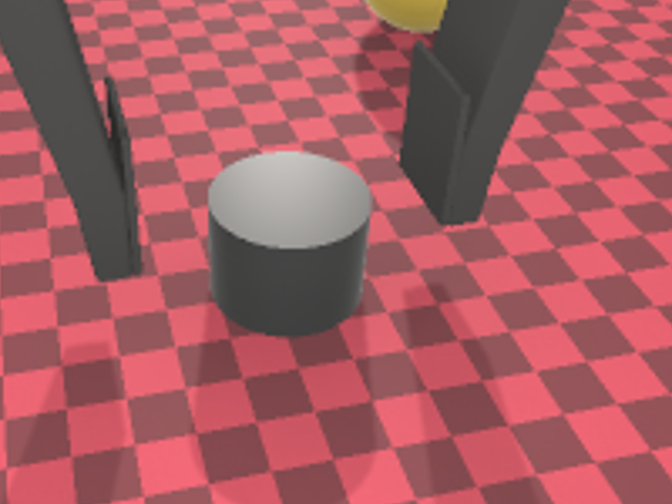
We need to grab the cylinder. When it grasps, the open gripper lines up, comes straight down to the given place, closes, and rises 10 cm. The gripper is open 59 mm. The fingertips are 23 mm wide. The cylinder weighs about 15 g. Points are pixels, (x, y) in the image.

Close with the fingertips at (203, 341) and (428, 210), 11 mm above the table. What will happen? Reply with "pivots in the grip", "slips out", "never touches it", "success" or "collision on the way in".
success
